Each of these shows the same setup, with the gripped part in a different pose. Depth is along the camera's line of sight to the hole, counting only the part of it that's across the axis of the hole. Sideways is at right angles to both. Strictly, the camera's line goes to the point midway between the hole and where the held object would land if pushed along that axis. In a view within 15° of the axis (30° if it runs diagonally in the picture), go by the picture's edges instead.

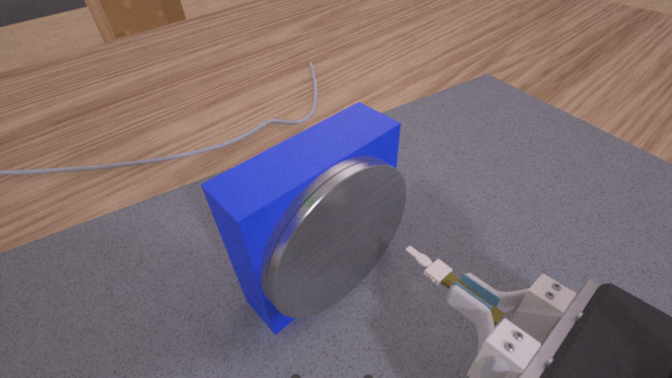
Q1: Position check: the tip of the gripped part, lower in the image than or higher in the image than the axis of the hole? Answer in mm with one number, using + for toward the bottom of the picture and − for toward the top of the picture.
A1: -5.6
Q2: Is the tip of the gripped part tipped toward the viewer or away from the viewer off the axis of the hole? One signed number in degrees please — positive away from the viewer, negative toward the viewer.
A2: 0.7
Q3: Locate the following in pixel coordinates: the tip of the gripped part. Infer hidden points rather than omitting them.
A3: (407, 247)
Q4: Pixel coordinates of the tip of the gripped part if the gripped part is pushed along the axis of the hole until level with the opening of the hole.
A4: (372, 221)

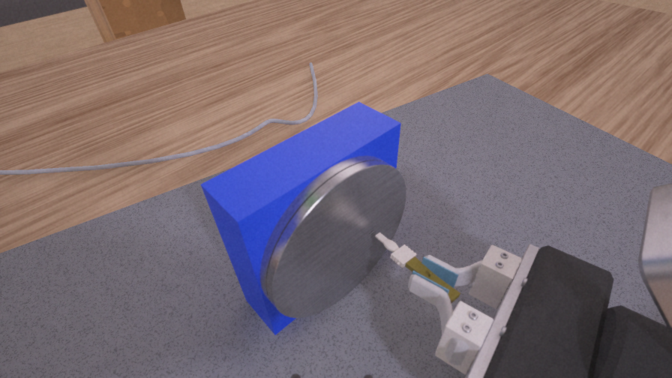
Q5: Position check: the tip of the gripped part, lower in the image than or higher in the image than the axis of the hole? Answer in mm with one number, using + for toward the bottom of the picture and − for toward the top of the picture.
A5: -1.1
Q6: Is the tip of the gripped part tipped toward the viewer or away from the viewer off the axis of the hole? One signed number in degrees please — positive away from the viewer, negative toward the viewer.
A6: 1.4
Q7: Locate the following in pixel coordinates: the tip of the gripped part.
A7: (377, 234)
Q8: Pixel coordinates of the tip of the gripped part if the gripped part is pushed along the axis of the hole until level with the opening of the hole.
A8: (371, 230)

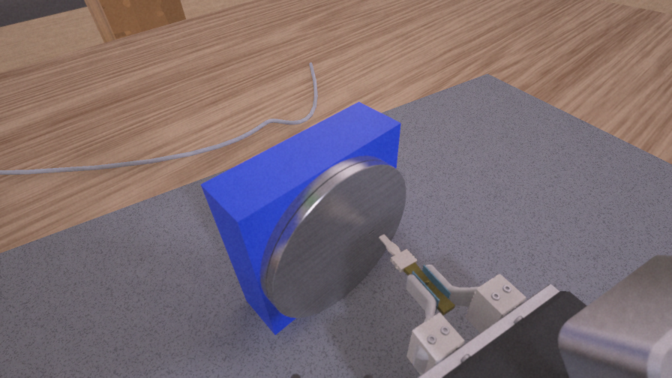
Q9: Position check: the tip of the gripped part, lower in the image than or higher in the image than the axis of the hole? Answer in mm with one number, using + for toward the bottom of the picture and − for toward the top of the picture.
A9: -1.8
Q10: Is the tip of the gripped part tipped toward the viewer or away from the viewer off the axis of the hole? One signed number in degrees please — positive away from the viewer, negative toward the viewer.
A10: 6.5
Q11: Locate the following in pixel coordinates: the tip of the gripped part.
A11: (381, 236)
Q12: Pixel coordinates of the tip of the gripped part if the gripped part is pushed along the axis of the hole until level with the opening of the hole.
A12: (371, 228)

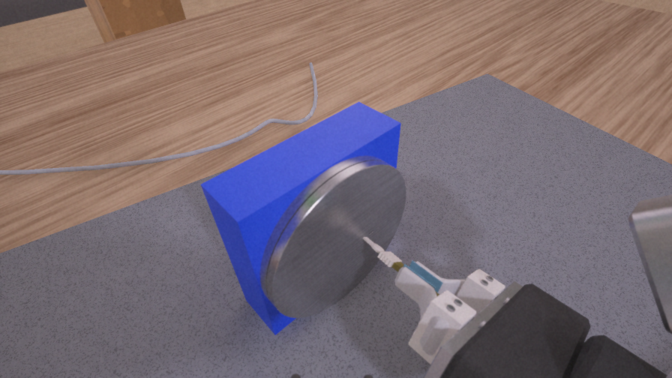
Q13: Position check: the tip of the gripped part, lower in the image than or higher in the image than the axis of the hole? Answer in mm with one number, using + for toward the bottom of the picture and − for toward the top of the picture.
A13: 5.5
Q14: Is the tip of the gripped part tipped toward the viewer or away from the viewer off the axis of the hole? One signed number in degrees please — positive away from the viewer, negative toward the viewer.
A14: 1.9
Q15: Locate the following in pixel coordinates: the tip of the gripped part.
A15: (364, 237)
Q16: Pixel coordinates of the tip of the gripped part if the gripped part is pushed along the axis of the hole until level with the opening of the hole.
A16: (364, 237)

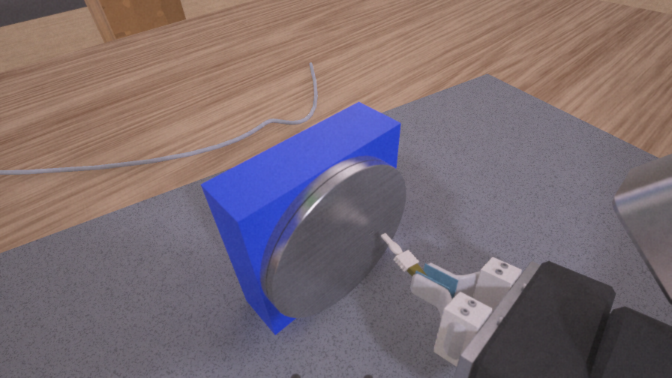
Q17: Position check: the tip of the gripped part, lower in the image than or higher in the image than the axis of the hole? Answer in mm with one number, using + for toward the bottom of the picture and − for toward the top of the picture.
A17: -3.2
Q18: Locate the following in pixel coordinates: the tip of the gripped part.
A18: (383, 234)
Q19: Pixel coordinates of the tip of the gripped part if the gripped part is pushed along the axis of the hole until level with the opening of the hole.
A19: (374, 228)

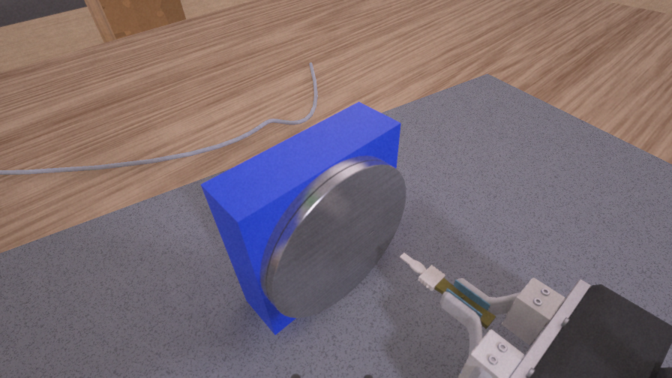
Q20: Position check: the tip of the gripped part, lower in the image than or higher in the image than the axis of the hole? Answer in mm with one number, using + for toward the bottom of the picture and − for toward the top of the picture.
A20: 0.0
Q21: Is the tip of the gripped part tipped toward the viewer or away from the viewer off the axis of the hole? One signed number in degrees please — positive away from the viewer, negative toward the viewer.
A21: 0.0
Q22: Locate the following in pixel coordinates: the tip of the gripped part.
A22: (401, 255)
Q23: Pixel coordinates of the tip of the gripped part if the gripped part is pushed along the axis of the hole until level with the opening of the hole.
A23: (371, 232)

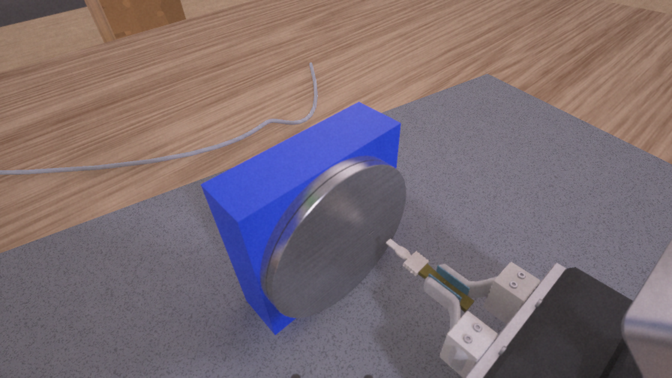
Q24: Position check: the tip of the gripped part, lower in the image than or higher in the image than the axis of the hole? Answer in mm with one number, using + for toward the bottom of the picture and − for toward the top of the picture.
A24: -1.8
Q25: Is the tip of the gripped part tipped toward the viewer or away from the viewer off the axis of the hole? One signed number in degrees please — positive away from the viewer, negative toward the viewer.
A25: -4.3
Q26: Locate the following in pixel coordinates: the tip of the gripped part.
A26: (388, 241)
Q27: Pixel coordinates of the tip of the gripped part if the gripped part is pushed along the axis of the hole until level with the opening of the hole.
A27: (374, 230)
